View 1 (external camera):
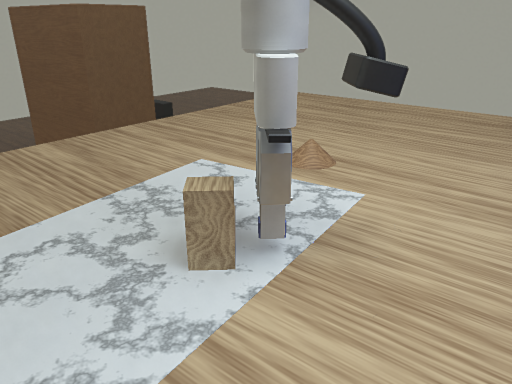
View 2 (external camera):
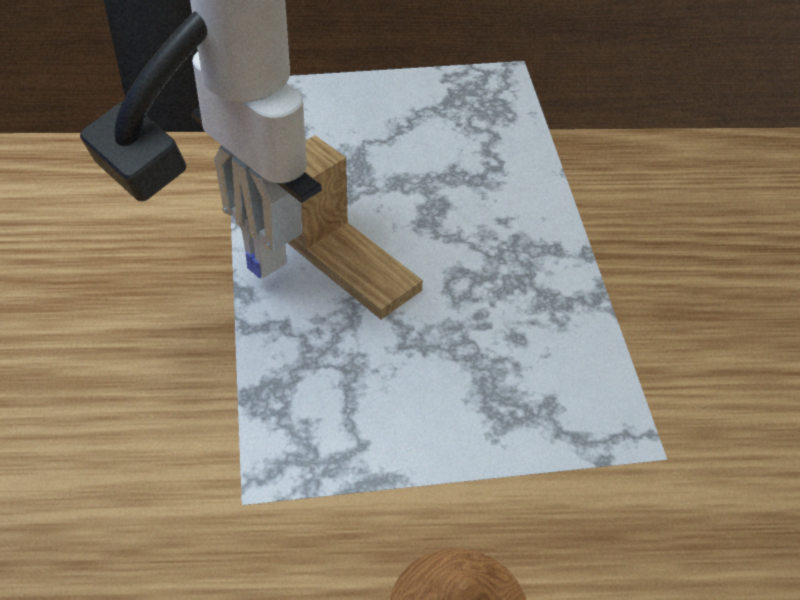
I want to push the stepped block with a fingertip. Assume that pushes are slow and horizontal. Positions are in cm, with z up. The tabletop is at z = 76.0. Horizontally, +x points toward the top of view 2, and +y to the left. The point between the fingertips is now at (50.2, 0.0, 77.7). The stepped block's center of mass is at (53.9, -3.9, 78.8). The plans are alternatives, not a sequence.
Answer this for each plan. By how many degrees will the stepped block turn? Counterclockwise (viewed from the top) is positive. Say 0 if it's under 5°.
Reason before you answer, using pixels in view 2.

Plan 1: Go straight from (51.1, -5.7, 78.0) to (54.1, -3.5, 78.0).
Center of mass: (324, 216)
Path: (348, 254) to (319, 222)
Looking along the push, its line passes 0.2 cm left of the center of mass.
That leaves almost no lever to turn it.
Answer: 0

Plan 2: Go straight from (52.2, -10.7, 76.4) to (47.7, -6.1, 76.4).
Center of mass: (324, 216)
Path: (419, 259) to (353, 304)
Looking along the push, its line passes 6.0 cm left of the center of mass.
Pushing on the left turns it clockwise.
Answer: -43
